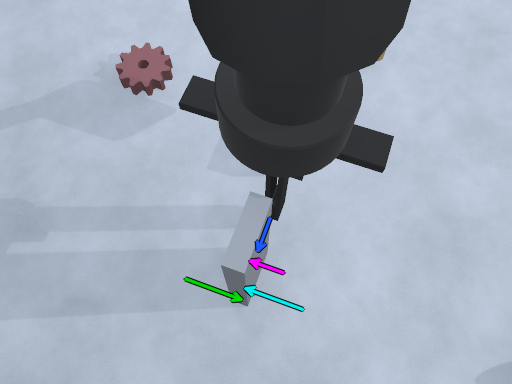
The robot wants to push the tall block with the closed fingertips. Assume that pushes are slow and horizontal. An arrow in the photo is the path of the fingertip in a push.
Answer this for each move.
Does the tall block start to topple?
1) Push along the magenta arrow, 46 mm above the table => Yes.
